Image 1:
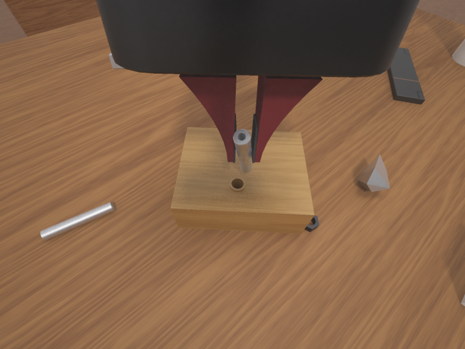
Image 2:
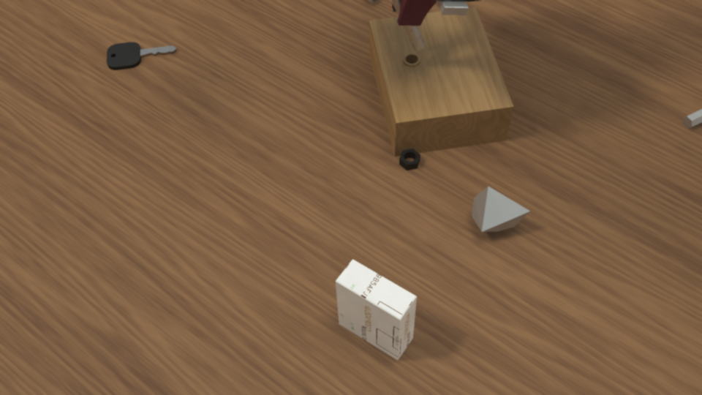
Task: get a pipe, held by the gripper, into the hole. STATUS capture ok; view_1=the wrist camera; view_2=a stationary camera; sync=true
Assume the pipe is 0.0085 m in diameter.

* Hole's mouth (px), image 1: (237, 183)
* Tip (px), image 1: (246, 166)
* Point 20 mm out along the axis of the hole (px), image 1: (238, 167)
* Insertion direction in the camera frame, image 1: [-0.03, 0.57, 0.82]
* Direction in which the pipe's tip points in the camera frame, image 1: [0.10, 0.25, 0.96]
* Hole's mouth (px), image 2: (411, 58)
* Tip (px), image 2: (419, 46)
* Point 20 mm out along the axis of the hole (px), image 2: (412, 37)
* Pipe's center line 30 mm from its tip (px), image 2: (404, 12)
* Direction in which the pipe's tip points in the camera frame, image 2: [0.39, 0.59, 0.71]
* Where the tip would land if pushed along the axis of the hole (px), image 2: (418, 63)
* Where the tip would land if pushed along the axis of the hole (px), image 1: (245, 180)
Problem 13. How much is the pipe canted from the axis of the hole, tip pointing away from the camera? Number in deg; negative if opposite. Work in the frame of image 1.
+21
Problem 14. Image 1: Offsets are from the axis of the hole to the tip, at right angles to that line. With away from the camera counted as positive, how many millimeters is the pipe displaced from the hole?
4 mm
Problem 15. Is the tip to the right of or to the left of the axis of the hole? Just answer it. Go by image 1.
Right
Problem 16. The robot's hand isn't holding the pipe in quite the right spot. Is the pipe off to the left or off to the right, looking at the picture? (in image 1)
It's off to the right.
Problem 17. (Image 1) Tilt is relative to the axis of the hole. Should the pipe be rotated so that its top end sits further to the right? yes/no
yes
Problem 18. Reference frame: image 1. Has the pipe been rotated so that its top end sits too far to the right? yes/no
no
